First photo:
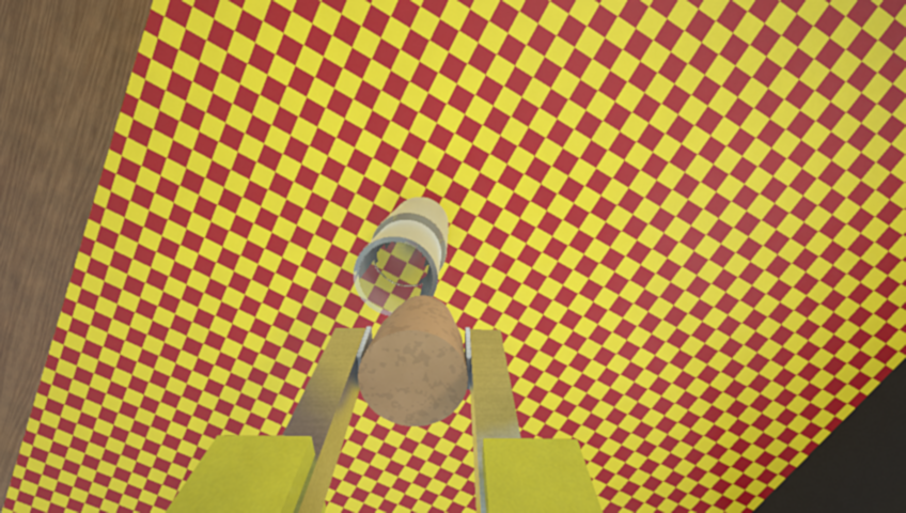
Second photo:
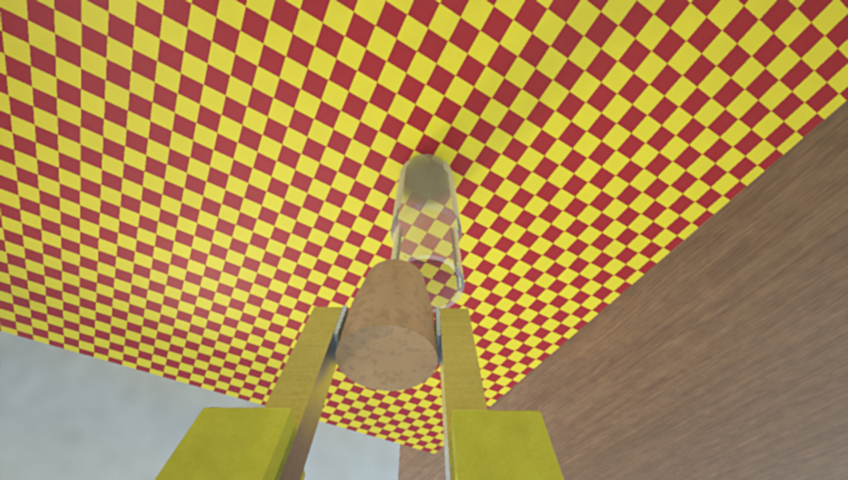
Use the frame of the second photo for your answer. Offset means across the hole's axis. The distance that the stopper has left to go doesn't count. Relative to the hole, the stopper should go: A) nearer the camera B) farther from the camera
B
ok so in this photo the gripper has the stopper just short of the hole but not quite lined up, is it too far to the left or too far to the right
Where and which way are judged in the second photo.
too far to the left
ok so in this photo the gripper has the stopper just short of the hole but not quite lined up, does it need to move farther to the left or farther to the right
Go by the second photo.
farther to the right
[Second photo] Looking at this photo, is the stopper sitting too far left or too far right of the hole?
It's sitting too far left.
